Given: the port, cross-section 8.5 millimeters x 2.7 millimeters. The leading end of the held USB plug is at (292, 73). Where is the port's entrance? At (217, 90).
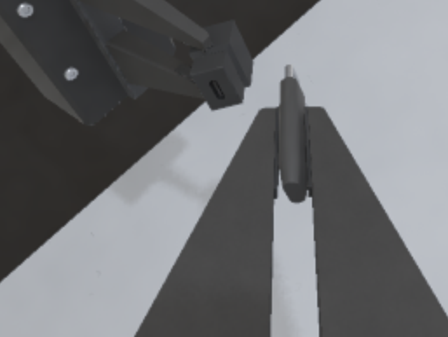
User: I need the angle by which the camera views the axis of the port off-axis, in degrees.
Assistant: 44.0
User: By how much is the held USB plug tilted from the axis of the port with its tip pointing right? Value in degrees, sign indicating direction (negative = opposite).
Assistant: 0.0
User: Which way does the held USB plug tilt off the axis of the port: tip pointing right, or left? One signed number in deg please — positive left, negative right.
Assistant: 0.0
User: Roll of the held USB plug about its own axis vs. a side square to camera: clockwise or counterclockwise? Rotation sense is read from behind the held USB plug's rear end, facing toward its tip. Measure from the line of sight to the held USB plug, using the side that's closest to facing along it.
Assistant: Counterclockwise
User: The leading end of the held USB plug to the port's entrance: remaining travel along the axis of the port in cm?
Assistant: 0.14 cm
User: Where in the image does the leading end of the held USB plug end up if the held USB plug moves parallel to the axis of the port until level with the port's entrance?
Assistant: (292, 70)
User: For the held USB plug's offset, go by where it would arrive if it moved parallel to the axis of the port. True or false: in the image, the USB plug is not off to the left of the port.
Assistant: True
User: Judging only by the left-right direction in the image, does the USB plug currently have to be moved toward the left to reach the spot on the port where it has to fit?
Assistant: Yes
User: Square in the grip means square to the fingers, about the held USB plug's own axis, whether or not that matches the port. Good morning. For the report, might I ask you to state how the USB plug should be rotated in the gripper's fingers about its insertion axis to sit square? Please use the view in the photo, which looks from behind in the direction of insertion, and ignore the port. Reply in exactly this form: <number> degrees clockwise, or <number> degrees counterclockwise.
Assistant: 18.9 degrees clockwise
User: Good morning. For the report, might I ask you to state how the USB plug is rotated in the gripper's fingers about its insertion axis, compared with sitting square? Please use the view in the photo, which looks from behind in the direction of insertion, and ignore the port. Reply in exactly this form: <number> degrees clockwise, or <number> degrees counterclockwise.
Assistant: 18.9 degrees counterclockwise
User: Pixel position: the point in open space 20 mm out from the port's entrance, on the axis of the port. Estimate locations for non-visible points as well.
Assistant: (207, 141)
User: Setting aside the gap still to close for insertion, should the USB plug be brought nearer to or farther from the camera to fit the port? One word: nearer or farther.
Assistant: farther
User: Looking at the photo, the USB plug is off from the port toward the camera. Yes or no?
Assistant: Yes
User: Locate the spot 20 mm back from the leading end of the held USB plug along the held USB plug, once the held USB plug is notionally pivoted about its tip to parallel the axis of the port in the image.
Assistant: (293, 124)
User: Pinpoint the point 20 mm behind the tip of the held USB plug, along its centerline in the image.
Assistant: (293, 124)
